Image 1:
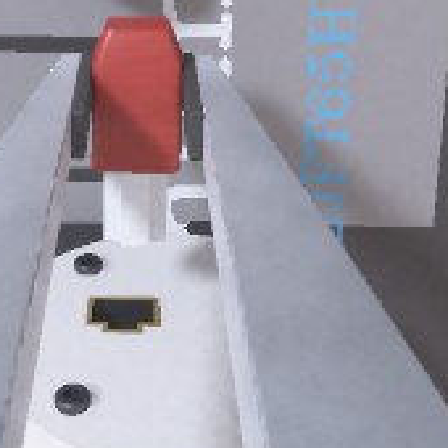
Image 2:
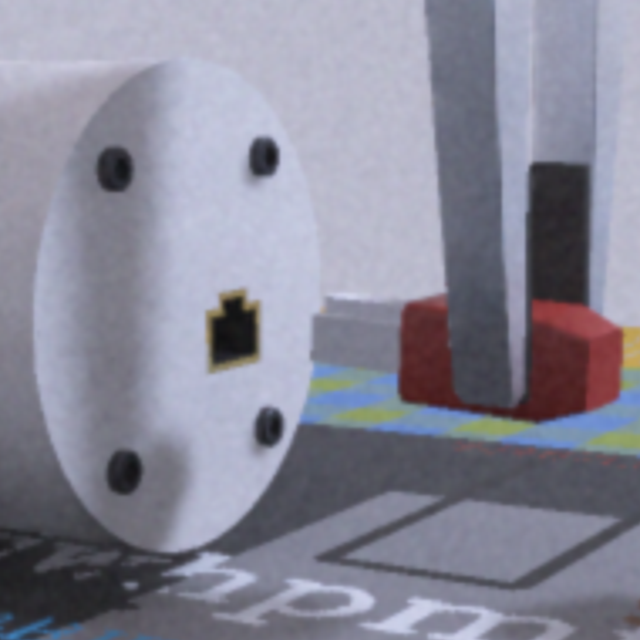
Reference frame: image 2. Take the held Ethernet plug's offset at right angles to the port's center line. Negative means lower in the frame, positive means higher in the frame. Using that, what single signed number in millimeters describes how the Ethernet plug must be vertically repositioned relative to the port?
-1.6 mm
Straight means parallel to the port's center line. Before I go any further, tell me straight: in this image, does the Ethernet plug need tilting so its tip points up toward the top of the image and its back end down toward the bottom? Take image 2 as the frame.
No
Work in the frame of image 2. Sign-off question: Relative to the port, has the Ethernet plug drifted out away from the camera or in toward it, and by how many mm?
In toward the camera, 2.4 mm
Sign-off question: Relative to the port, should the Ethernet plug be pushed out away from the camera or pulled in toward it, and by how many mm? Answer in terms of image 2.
Out away from the camera, 2.4 mm
